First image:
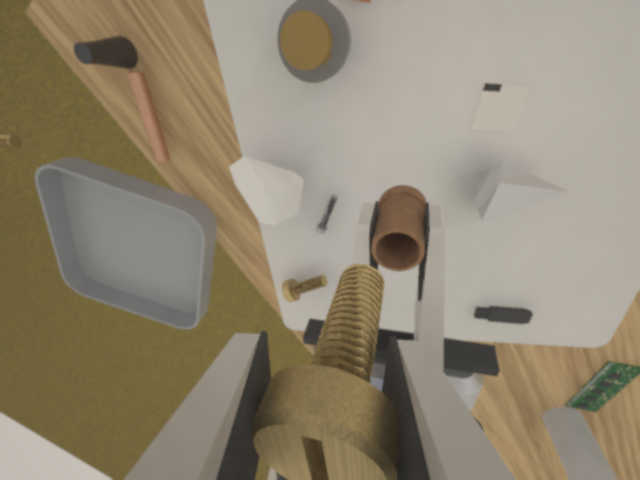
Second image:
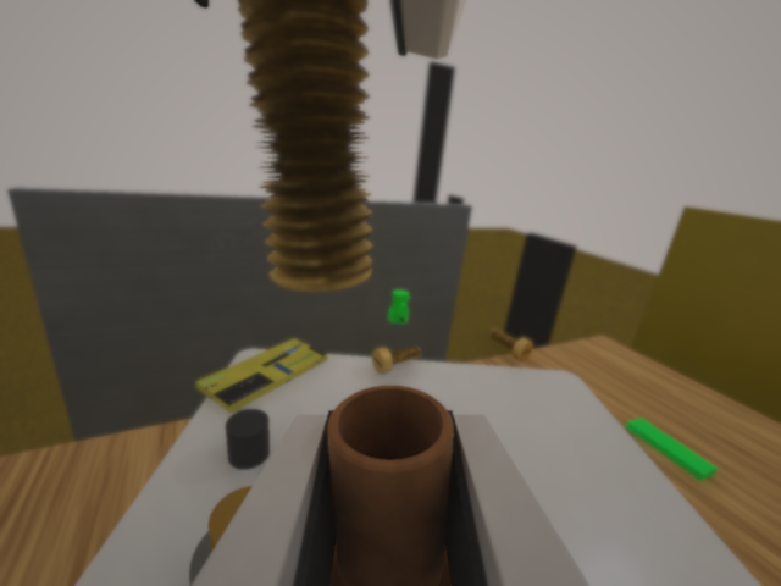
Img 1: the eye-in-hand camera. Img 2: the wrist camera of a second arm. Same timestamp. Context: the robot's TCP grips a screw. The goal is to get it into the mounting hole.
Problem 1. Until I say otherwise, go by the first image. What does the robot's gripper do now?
Move the screw 8.2 mm right and 1.2 mm to the far side. Then guide it straight in.
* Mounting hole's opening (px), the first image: (397, 251)
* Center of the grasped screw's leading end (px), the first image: (362, 280)
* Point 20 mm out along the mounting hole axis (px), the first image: (392, 293)
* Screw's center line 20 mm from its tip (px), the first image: (347, 340)
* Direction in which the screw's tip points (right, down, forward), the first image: [0.27, -0.52, 0.81]
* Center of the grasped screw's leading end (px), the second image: (322, 275)
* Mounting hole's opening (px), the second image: (390, 419)
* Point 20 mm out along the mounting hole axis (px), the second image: (390, 271)
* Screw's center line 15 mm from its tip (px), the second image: (313, 136)
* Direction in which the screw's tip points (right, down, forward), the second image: [0.00, 0.94, 0.35]
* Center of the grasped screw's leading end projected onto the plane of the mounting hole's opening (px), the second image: (331, 408)
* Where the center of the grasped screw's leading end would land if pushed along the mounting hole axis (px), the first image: (371, 243)
